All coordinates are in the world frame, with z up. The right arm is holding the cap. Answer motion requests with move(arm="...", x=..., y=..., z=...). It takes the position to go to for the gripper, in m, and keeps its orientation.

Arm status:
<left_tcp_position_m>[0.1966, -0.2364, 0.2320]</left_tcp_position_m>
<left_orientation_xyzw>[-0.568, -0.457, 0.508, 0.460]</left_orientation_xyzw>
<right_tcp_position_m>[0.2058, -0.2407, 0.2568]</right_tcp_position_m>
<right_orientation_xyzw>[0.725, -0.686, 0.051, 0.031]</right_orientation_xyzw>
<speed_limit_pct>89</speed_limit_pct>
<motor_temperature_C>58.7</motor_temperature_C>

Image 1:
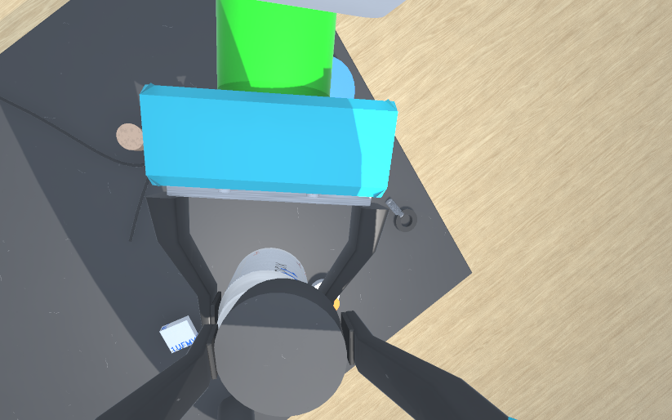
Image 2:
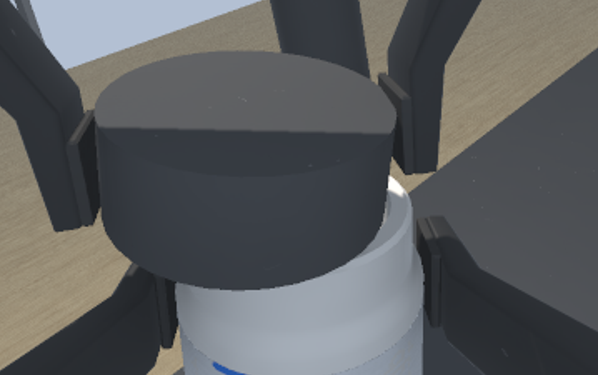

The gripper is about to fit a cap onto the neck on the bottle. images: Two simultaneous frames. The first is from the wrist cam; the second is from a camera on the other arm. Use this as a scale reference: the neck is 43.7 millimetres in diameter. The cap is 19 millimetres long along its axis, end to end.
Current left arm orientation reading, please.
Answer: [-0.568, -0.457, 0.508, 0.460]

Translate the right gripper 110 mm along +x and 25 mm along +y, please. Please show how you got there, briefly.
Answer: Now at [0.2058, -0.2407, 0.2568]
Move by [0.1100, 0.0250, 0.0000]
x: 0.2058 + 0.1100 = 0.3158
y: -0.2407 + 0.0250 = -0.2157
z: 0.2568 + 0.0000 = 0.2568
Answer: move(arm="right", x=0.3158, y=-0.2157, z=0.2568)
